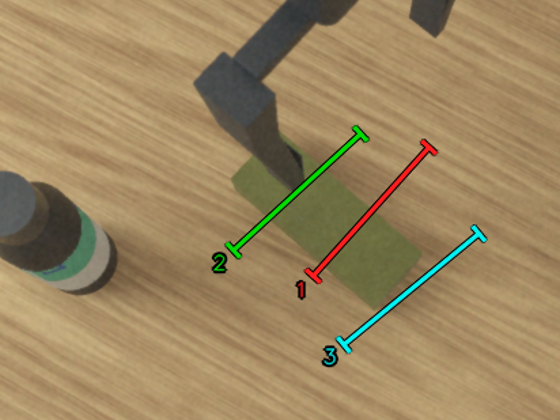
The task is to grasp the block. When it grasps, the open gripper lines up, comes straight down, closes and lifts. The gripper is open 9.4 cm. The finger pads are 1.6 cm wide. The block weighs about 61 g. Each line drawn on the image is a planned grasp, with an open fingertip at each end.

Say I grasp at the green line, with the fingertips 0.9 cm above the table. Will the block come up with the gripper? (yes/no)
yes
